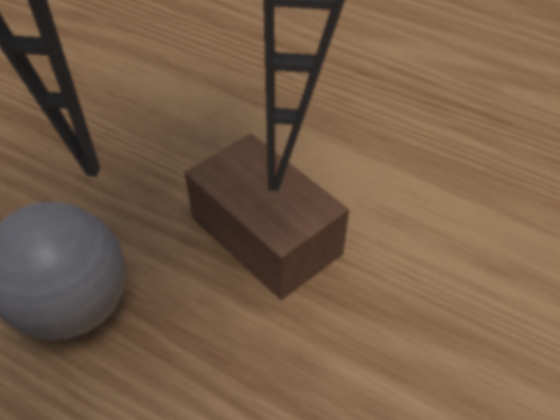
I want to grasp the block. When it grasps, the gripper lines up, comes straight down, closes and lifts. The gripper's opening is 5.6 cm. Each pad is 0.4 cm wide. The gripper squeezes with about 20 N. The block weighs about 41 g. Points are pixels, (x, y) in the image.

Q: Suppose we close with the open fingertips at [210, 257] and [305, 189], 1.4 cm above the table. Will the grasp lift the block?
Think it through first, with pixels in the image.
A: Way in: clear.
The fingers overlap it by 1.6 cm from their tips.
Width at the pads: 3.6 cm
Once gripped, the pads press on it head-on.
Weight: about 41 g
Center of mass: [265, 214], 0.1 cm horizontally from the middle of where it's gripped
The pads can hold that.
Answer: Yes
